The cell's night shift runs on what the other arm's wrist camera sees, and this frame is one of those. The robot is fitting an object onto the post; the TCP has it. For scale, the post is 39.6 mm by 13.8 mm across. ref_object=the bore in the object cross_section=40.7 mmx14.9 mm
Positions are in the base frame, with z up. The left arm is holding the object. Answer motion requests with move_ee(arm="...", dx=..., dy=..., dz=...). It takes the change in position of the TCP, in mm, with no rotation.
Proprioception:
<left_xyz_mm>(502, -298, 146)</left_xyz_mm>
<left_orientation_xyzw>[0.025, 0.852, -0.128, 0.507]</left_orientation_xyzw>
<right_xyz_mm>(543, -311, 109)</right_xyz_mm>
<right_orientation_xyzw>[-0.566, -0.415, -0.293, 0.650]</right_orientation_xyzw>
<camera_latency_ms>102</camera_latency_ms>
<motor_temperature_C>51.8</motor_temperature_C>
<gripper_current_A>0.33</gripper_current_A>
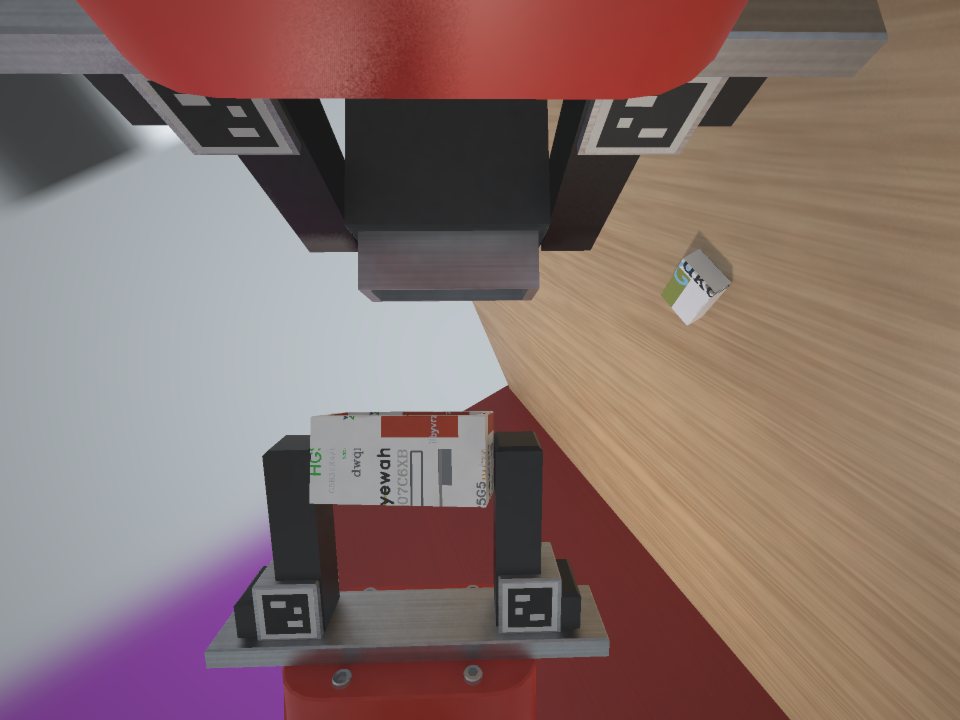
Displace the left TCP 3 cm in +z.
move_ee(arm="left", dx=0, dy=0, dz=30)
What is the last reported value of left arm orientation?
[0.025, 0.852, -0.128, 0.507]
